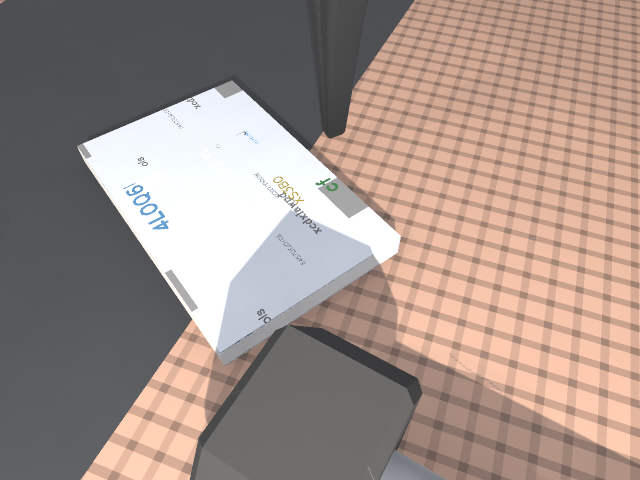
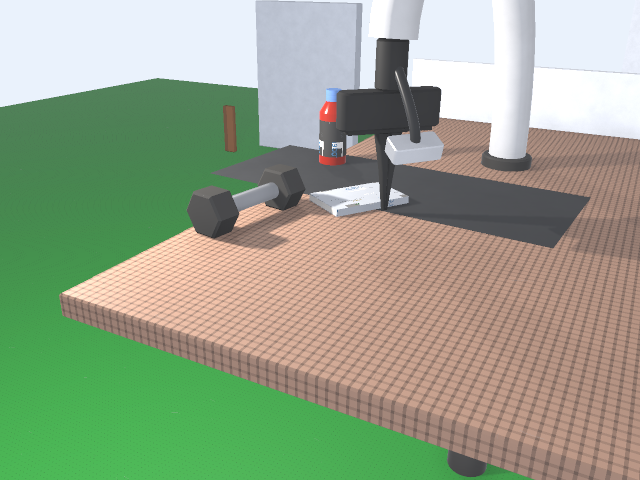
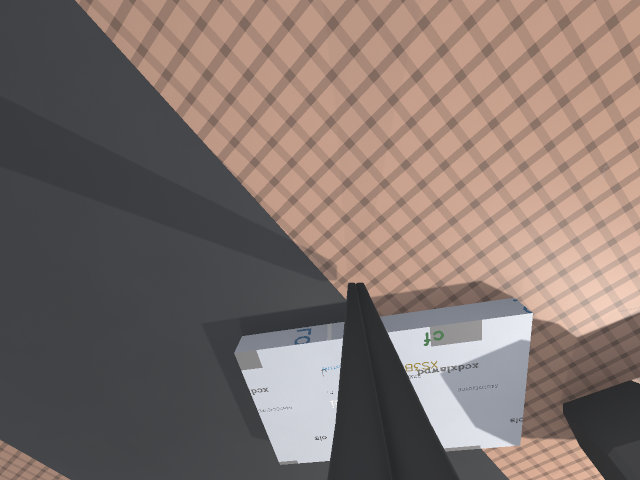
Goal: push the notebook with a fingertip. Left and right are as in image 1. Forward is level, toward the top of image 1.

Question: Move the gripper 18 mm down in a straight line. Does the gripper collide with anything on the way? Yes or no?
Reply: Yes
